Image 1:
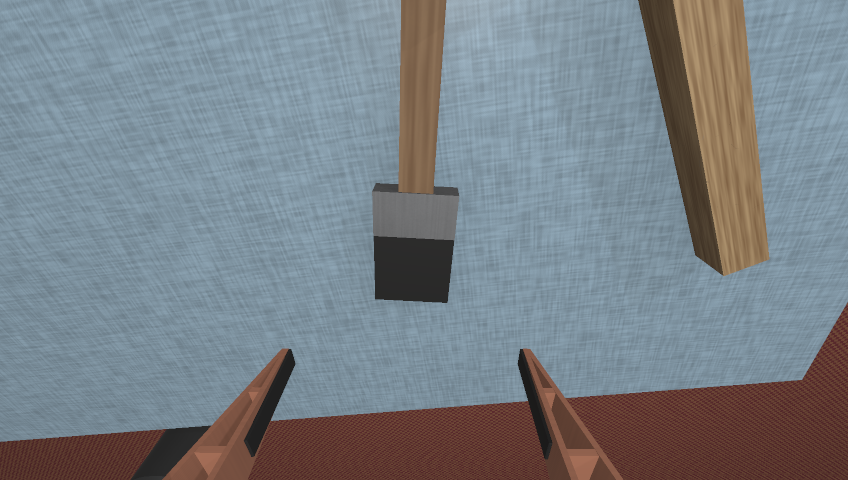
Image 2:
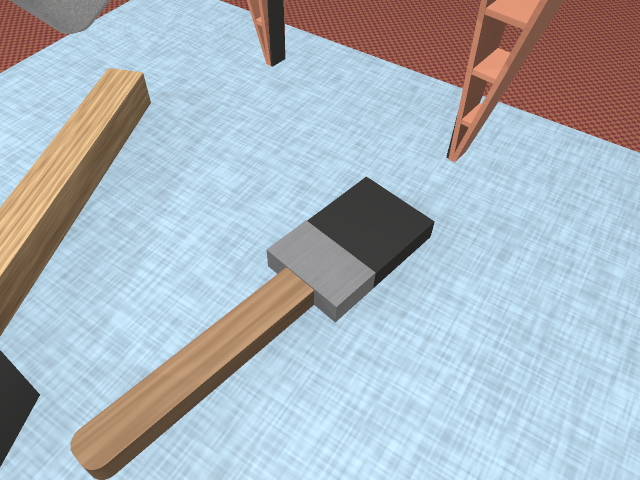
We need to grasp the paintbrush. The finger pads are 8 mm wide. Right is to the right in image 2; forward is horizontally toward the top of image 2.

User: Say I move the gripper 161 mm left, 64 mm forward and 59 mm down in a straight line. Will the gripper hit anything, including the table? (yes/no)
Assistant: no
